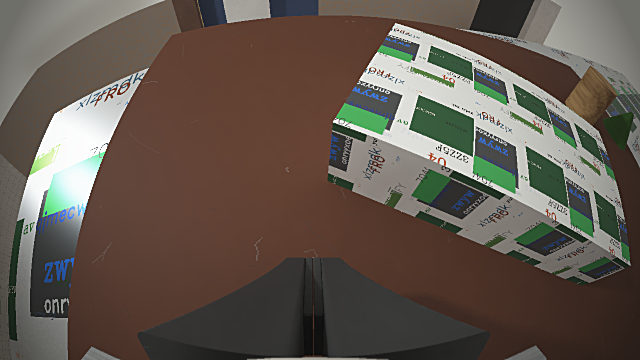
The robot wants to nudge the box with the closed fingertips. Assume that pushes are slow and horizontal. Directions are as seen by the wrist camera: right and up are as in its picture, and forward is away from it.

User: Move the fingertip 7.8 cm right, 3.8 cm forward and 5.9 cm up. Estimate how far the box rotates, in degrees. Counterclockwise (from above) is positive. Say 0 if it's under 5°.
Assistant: -23

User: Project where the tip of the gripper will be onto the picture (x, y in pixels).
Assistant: (461, 130)

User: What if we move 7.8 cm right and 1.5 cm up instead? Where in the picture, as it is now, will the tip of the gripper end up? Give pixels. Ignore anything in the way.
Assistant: (508, 225)

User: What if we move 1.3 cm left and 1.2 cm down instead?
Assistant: (277, 306)

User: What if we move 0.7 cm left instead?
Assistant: (292, 277)

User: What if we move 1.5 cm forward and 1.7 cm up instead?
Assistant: (313, 222)
